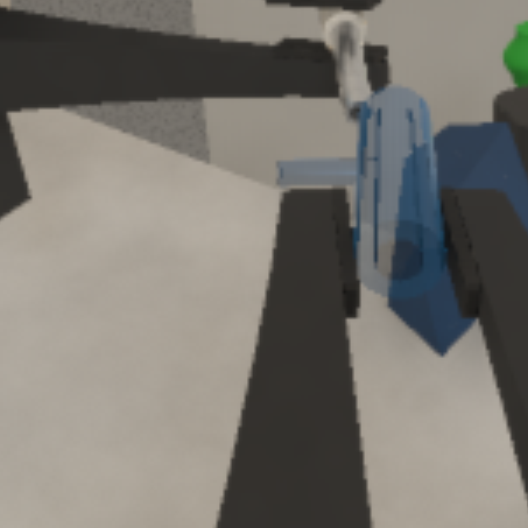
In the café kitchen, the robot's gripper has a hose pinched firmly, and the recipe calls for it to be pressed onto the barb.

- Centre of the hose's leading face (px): [394, 118]
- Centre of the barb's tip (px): [358, 113]
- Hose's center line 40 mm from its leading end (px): [399, 257]
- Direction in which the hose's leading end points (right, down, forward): [0.11, -0.44, 0.89]
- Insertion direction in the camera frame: [0.01, -0.52, 0.86]
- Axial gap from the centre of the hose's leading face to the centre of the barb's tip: 3.2 mm
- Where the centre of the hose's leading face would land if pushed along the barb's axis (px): [391, 108]
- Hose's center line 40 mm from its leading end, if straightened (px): [431, 283]

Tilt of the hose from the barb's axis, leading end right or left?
Right

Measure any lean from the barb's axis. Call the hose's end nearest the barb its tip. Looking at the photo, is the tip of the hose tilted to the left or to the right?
To the right.

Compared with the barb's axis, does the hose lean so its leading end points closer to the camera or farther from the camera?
Farther

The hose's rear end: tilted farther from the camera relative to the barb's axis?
No

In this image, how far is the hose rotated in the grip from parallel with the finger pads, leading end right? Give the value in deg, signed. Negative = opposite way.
5.6
